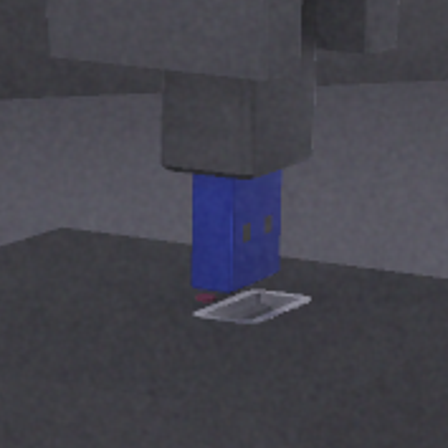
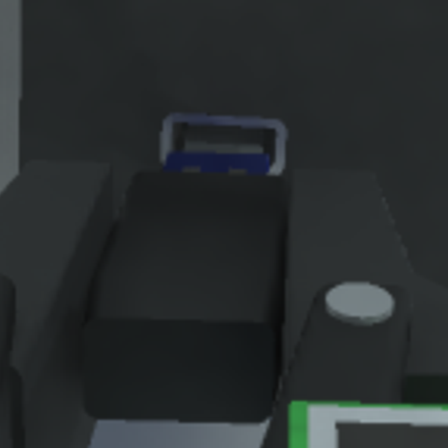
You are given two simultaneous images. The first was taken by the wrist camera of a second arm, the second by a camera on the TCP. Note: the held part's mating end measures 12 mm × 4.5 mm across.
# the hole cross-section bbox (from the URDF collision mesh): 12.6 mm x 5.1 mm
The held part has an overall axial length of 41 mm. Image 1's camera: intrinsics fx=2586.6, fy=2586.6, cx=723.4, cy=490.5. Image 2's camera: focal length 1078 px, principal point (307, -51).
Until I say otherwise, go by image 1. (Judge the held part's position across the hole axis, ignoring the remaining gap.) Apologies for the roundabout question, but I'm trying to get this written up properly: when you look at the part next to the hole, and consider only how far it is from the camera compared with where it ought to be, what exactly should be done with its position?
Move it closer to the camera

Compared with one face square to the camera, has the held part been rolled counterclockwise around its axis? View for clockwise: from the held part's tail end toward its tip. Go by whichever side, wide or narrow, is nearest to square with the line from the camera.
no

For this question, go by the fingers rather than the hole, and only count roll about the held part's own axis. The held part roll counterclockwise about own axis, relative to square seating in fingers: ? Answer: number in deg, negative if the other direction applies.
0
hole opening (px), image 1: (253, 306)
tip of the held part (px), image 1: (236, 280)
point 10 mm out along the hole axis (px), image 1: (255, 209)
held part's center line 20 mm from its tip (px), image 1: (240, 84)
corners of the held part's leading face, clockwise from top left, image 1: (189, 288), (240, 267), (280, 273), (231, 294)
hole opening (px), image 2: (223, 145)
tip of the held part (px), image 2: (218, 169)
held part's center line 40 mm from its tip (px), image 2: (179, 362)
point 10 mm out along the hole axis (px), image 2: (216, 178)
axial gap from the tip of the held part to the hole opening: 2 mm
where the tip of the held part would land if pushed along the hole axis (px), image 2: (219, 162)
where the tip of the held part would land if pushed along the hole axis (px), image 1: (235, 303)

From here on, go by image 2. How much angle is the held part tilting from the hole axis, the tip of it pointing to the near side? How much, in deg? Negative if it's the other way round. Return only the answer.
0
